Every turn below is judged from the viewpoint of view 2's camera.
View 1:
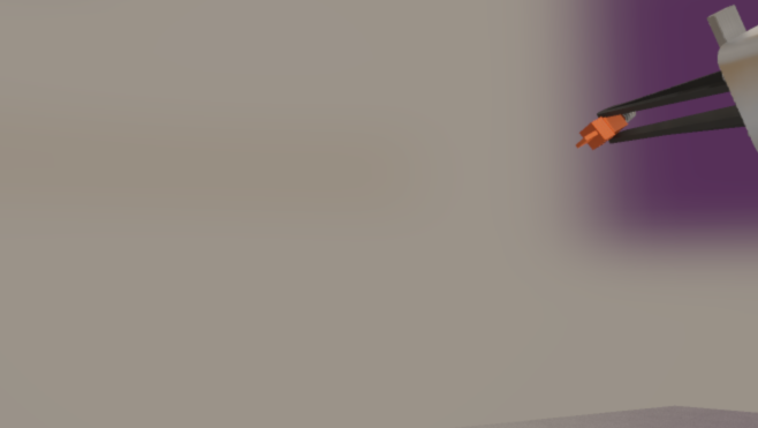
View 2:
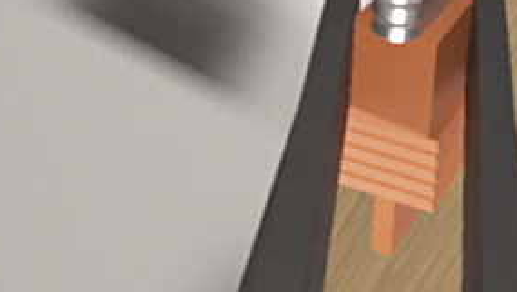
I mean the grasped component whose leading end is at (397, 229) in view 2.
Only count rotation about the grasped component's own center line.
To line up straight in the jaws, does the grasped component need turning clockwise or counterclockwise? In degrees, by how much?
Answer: Counterclockwise, 20°
